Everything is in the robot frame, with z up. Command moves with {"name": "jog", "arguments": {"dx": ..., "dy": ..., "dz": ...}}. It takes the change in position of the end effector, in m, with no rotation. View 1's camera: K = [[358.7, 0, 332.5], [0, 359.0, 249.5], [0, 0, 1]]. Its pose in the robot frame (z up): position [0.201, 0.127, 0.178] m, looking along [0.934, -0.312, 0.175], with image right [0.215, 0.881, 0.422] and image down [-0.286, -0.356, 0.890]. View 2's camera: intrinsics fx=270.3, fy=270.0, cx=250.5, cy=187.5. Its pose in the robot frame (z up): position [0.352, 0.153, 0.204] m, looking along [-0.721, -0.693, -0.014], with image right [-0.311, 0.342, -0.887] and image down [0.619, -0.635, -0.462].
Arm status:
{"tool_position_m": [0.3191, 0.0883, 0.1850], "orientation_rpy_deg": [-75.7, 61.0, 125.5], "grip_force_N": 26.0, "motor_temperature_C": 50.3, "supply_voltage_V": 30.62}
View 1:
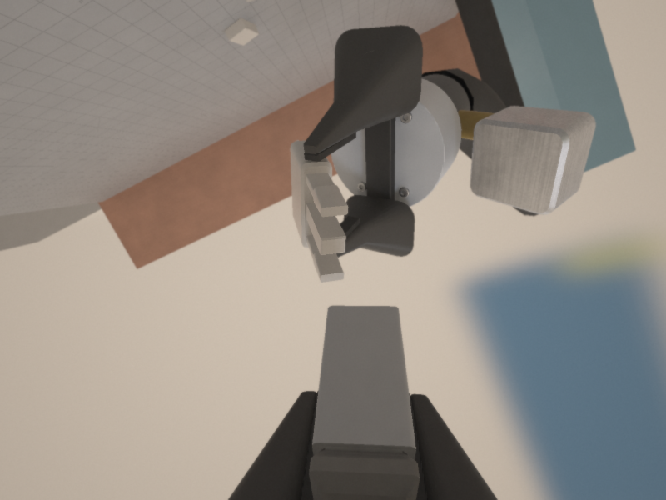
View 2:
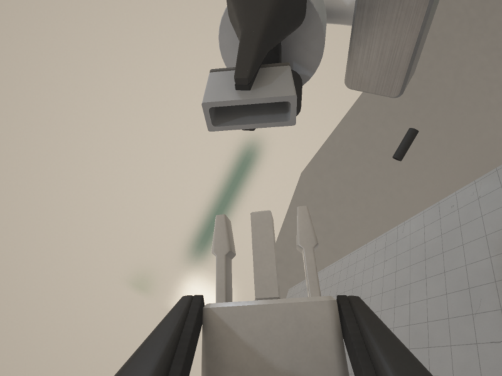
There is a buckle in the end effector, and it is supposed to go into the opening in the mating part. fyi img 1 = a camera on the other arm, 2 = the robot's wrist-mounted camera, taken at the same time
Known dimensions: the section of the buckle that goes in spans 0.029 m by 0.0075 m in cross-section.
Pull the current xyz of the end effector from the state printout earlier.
[0.3191, 0.0883, 0.1850]
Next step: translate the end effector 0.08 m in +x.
{"name": "jog", "arguments": {"dx": 0.0800, "dy": 0.0000, "dz": 0.0000}}
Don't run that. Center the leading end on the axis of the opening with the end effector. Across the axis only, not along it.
{"name": "jog", "arguments": {"dx": 0.0021, "dy": 0.0064, "dz": 0.0061}}
